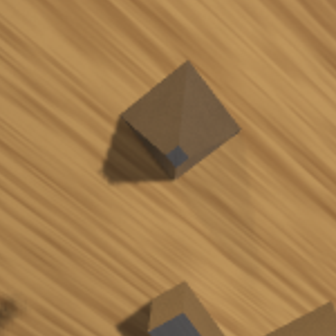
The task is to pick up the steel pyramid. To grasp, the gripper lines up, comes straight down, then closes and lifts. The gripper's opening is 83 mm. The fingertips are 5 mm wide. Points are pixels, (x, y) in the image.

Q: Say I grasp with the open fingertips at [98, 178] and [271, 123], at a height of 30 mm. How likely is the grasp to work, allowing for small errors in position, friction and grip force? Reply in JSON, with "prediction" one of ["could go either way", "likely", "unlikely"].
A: {"prediction": "could go either way"}
